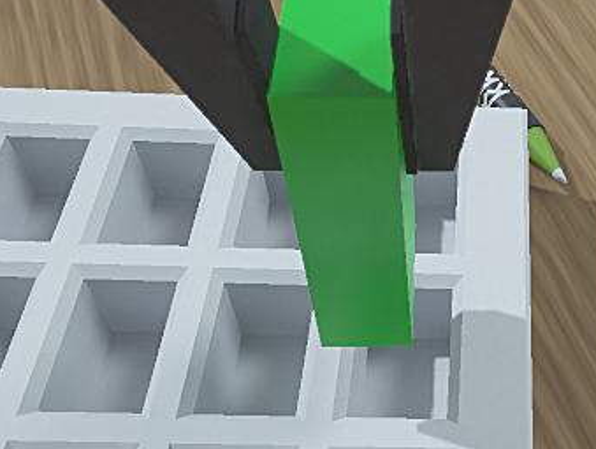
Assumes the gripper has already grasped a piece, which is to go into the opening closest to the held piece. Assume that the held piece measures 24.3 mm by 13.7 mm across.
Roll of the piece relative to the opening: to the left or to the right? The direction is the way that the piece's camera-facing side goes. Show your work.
Across its leading end, its midline runs from (327, 284) to (414, 284)
Matched to the opening, that would run from (328, 283) to (413, 285)
So it's rolled about 2° to the right
Answer: Right
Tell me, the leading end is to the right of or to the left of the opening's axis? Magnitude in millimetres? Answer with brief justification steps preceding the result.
Leading end at (371, 284), opening at (401, 343)
Gap along the axis ≈ 17.4 mm
Pushed straight in, it lands at (378, 343)
Its miss has a component of 22.9 px to the left
Scale that way ≈ 5.73 px/mm
Offset = 22.9 / 5.73 = 4.0 mm
Answer: Left, 4.0 mm
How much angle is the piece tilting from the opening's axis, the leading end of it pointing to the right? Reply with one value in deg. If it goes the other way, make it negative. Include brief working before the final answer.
Leading end at (371, 284)
50 mm back along its center line: (339, 28)
If it were straight, that would be at (339, 28)
The difference has a component of 0.0 px to the right
At about 8.7 px/mm, that's 0.0 / 8.7 = 0.0 mm
Its top leans asin(0.0 / 50) = 0° that way
Answer: 0
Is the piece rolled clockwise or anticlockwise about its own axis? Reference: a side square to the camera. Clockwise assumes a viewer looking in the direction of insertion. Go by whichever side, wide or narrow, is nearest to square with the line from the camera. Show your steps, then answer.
Across its leading end, its midline runs from (327, 284) to (414, 284)
Square to the camera, that would run from (327, 289) to (413, 279)
So it's rolled about 8° clockwise
Answer: Clockwise
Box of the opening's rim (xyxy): [344, 280, 452, 413]
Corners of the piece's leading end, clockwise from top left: (333, 226), (415, 226), (412, 347), (321, 348)
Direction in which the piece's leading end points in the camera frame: [-0.07, 0.60, 0.80]
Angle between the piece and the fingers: 20°
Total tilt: 0°
